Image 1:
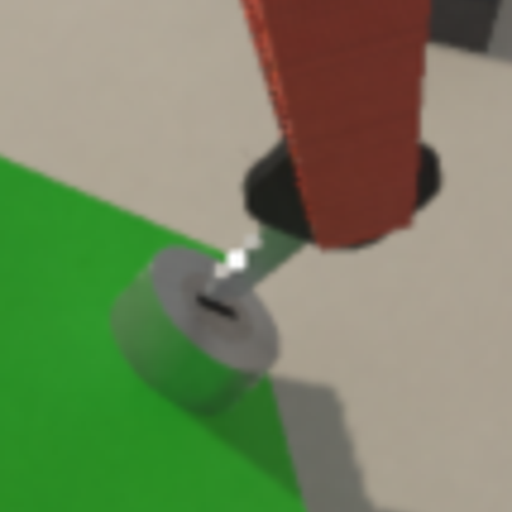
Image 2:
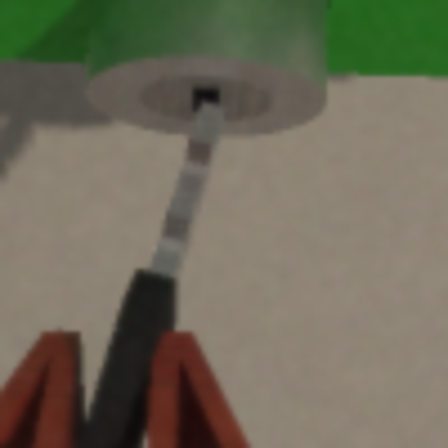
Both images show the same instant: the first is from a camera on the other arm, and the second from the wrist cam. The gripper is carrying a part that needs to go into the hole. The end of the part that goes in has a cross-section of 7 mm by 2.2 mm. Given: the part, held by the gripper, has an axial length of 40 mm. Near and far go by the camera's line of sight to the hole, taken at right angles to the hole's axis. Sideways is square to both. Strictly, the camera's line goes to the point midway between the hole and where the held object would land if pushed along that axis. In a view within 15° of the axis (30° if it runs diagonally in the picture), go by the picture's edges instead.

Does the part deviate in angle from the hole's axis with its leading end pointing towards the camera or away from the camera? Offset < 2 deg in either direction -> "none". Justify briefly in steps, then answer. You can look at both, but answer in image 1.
If it were straight, the part would be seen about 60° from end-on
It's seen about 49° from end-on
Its tail end leans 60 - 49 = 11° towards the camera, so its leading end points away from the camera
Answer: Away
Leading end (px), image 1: (211,292)
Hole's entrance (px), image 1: (217,307)
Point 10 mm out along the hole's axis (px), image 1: (259,262)
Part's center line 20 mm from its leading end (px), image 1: (297,221)
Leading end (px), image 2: (213,108)
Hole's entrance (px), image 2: (205,99)
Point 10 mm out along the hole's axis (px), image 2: (201,199)
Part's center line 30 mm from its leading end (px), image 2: (123,411)
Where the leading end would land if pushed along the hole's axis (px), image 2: (214,93)
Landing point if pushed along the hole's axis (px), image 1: (204,299)
